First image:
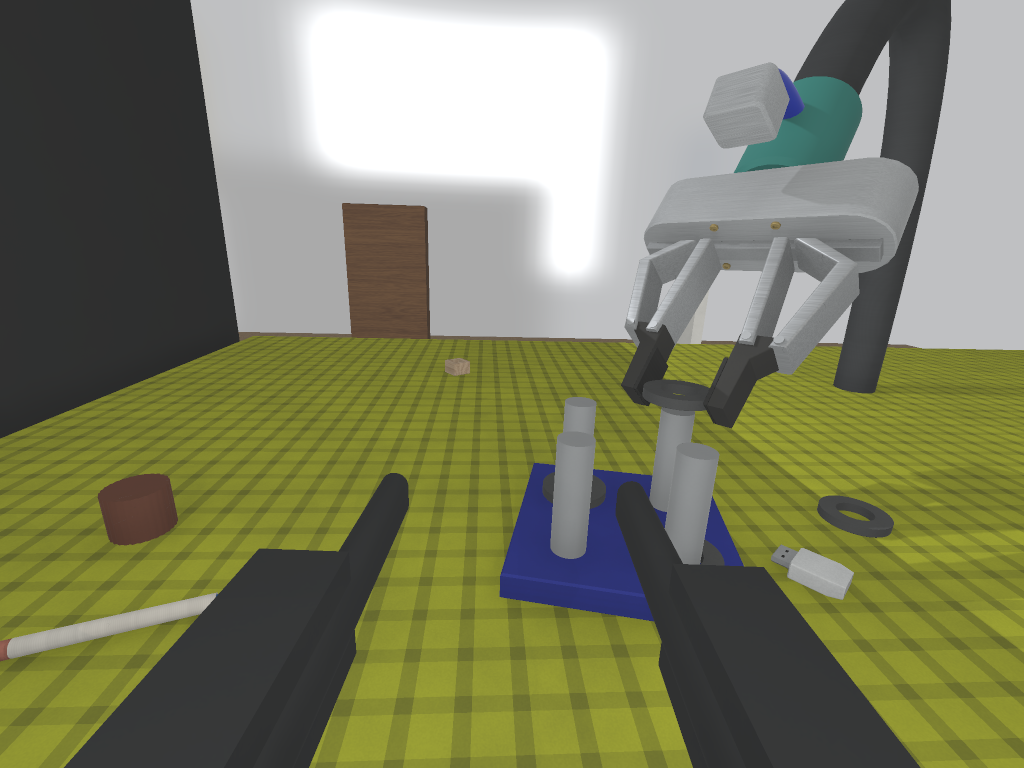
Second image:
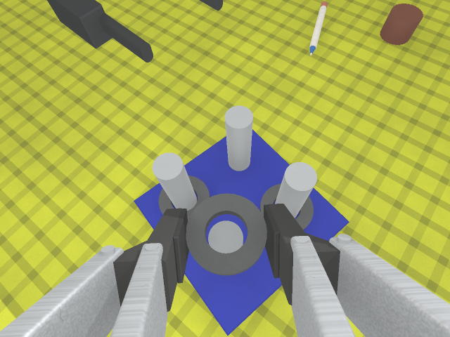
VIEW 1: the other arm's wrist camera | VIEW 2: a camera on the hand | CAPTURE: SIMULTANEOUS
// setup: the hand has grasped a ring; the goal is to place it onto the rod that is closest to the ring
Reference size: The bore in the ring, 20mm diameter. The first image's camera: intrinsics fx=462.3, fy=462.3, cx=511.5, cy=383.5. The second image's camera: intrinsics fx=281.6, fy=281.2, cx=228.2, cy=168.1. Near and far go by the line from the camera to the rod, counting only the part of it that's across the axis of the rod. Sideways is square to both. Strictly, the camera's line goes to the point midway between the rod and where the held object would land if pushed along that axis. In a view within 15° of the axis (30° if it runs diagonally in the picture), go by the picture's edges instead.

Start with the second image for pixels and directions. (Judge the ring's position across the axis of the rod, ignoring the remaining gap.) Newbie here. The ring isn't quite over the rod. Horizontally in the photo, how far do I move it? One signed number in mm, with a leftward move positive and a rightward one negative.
+0.8 mm
